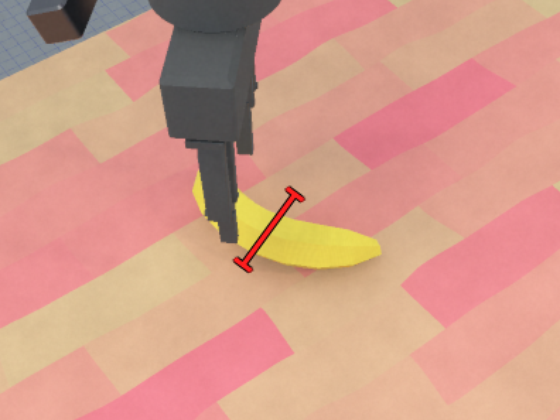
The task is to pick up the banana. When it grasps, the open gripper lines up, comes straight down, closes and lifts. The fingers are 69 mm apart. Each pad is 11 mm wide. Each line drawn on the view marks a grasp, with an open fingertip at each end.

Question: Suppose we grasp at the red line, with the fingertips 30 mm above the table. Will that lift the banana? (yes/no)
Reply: no
